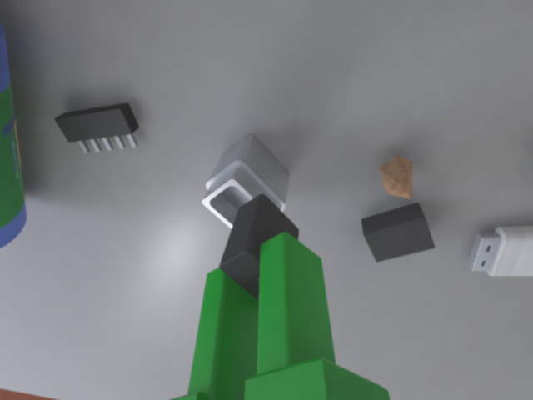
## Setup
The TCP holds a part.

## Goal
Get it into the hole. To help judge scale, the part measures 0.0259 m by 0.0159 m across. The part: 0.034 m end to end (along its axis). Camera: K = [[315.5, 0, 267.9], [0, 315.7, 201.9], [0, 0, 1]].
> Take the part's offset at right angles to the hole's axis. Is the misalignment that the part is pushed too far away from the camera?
No

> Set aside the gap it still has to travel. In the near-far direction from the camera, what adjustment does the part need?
Move it farther from the camera.

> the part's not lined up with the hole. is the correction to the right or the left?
to the left

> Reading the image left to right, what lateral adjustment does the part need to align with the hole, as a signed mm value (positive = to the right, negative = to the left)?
-13.3 mm
